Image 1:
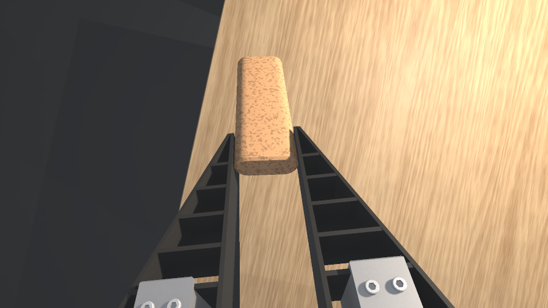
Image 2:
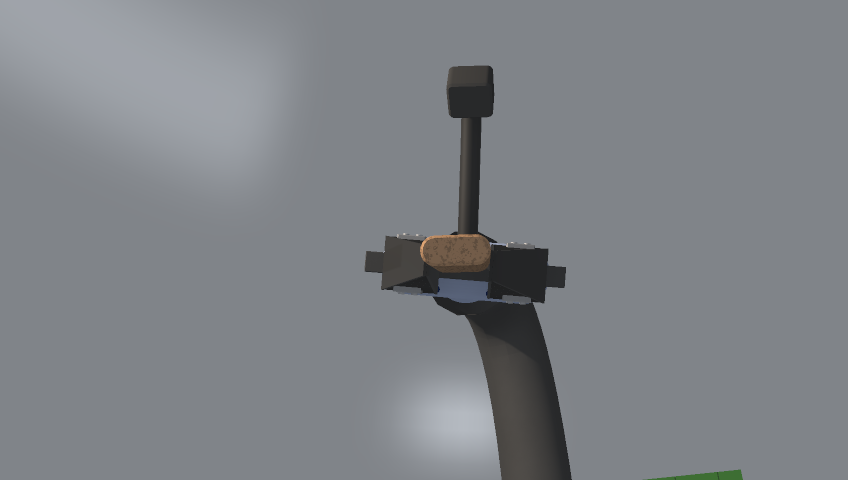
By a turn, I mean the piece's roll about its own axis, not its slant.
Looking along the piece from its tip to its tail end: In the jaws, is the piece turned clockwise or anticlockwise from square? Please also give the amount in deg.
6 deg anticlockwise
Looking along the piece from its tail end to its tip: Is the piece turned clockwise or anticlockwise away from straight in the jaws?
Clockwise
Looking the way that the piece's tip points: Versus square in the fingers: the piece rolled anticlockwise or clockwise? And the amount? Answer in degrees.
6 deg clockwise
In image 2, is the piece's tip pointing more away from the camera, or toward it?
Toward
